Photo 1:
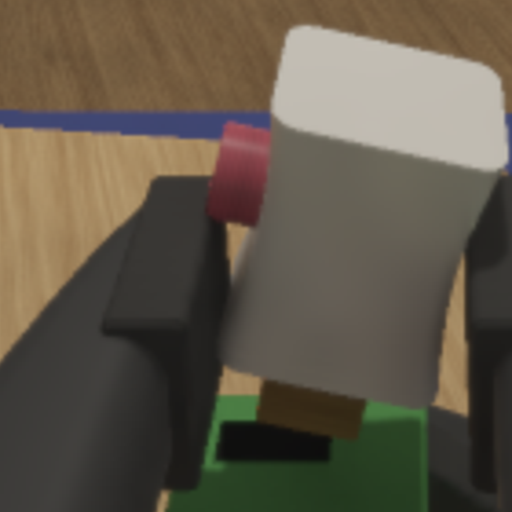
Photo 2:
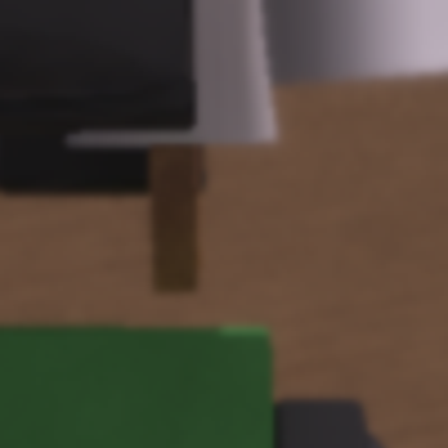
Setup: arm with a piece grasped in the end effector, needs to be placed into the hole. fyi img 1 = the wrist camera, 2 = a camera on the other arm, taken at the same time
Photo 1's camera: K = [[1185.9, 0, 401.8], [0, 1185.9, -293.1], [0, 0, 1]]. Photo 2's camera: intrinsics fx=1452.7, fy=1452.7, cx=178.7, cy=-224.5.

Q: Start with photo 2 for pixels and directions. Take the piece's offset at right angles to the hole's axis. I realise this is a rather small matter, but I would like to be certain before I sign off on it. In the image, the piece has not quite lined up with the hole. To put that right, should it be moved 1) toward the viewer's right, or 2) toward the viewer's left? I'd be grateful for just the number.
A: 1
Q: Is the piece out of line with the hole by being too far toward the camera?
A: Yes
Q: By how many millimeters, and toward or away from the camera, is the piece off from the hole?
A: 3.6 mm toward the camera.
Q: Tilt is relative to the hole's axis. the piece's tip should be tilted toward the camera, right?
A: yes
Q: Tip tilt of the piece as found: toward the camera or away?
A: As found, the tip is tilted 14° away from the camera.
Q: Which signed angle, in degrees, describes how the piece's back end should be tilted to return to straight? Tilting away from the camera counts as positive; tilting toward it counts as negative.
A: +14°
